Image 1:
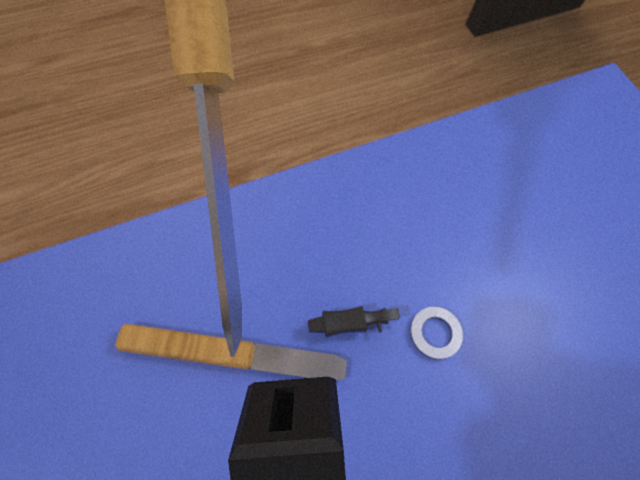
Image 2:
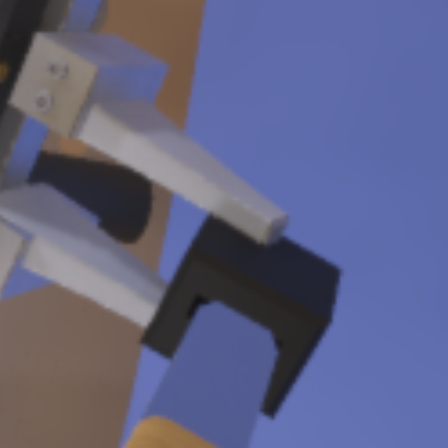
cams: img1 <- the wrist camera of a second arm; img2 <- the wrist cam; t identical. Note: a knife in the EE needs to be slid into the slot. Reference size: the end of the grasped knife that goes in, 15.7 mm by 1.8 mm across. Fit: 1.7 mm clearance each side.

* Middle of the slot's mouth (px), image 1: (282, 407)
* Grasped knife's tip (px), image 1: (236, 346)
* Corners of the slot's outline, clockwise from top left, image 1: (274, 388), (294, 386), (291, 430), (268, 432)
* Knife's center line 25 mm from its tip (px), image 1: (224, 240)
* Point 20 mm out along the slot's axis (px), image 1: (274, 327)
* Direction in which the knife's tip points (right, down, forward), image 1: [0.07, 0.98, 0.18]
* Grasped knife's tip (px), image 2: (242, 318)
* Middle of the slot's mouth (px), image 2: (234, 329)
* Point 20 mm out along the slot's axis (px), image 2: (218, 368)
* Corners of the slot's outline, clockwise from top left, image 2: (197, 294), (283, 343), (270, 364), (185, 316)
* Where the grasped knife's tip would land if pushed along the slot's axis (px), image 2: (253, 289)
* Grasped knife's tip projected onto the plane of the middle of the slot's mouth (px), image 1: (244, 411)
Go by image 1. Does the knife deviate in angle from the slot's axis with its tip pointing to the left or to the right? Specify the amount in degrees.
0 degrees
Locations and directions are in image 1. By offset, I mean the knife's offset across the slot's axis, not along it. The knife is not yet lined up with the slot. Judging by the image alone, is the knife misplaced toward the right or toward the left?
Toward the left
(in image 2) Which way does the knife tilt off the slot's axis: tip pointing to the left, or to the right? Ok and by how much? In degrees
0 degrees
